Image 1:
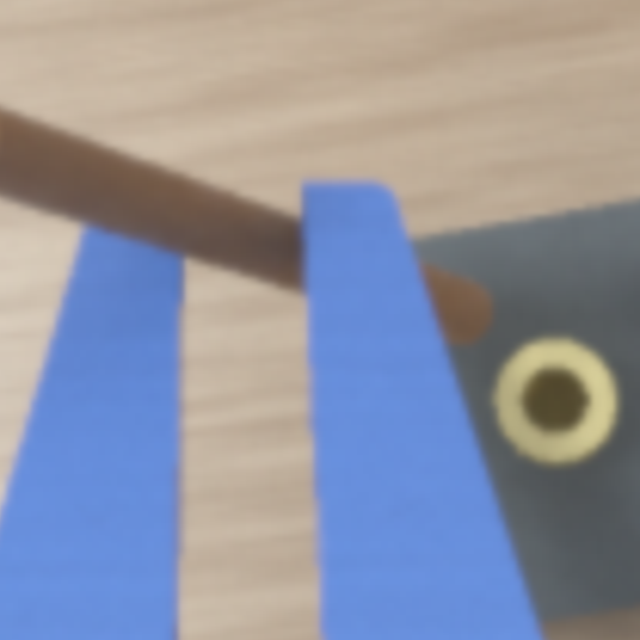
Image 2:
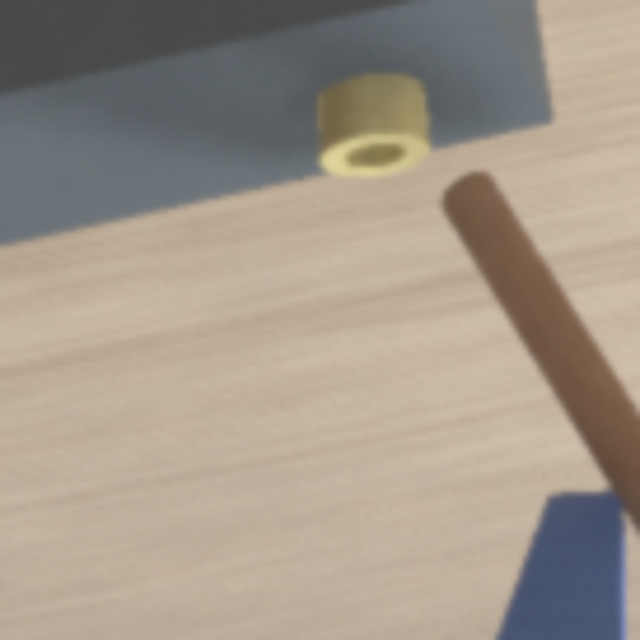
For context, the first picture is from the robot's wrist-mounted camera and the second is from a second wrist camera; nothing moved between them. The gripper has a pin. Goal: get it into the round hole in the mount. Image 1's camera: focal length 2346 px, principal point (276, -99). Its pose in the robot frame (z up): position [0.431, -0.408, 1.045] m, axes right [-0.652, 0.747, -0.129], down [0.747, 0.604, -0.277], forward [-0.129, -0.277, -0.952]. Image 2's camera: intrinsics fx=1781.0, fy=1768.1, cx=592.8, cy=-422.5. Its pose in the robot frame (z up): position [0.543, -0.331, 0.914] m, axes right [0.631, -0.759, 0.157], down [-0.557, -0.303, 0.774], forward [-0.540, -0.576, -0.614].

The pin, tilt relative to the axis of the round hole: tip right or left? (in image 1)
right
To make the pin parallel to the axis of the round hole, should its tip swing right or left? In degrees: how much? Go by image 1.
left, 24.5°
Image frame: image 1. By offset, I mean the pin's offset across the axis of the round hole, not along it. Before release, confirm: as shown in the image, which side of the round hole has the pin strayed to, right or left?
Left
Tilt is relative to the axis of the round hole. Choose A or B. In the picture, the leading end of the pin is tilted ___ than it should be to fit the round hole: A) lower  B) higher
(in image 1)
A
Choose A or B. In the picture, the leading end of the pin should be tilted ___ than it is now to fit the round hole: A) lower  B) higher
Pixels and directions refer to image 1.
B
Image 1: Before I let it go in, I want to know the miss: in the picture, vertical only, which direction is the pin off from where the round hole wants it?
Up
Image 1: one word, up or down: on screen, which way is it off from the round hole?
up
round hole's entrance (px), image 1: (555, 400)
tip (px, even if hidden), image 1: (467, 314)
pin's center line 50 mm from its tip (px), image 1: (90, 183)
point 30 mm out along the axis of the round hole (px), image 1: (547, 366)
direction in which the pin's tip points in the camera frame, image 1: [0.53, 0.30, 0.79]
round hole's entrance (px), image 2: (375, 155)
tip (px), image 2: (461, 183)
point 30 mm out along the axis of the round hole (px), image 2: (408, 547)
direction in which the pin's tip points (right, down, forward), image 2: [-0.55, -0.69, 0.47]
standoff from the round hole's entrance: 1.2 mm
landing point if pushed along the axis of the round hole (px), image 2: (459, 170)
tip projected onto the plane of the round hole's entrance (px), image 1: (468, 315)
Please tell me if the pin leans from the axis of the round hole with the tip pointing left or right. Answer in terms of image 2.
left
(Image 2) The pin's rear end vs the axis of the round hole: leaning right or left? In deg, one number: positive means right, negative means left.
24.7
